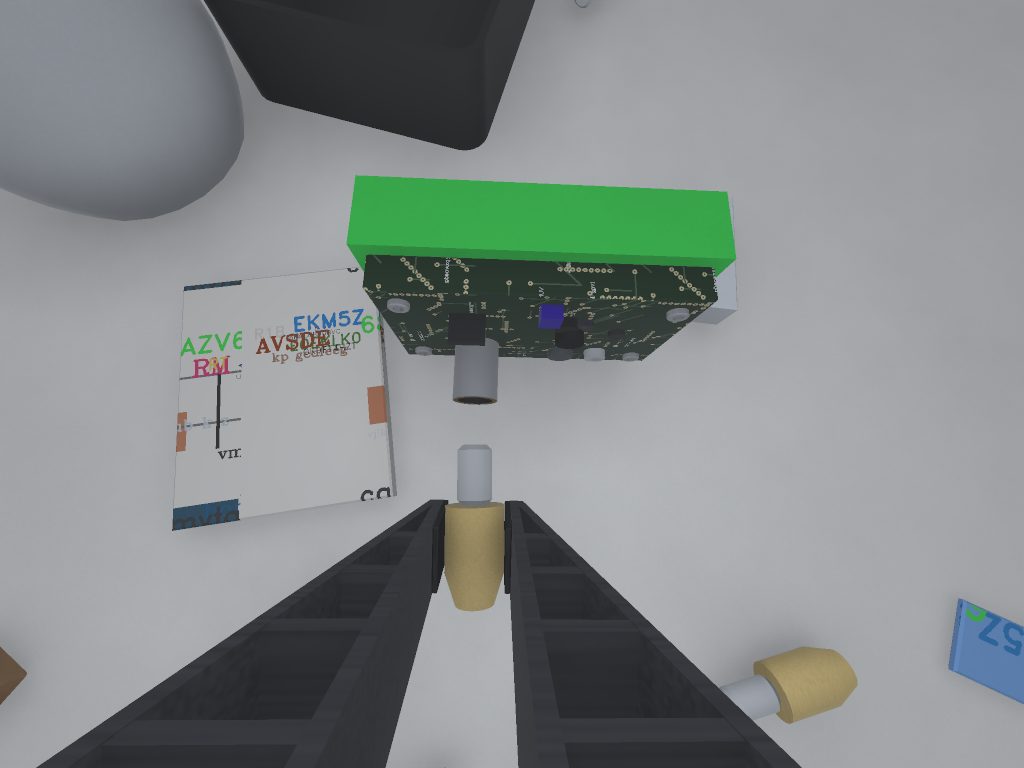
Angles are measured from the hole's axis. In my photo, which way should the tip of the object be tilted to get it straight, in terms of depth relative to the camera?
Away from the camera

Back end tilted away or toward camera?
away

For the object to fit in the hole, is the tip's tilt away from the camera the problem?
No

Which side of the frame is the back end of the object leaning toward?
Right

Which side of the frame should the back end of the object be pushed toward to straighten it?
Left
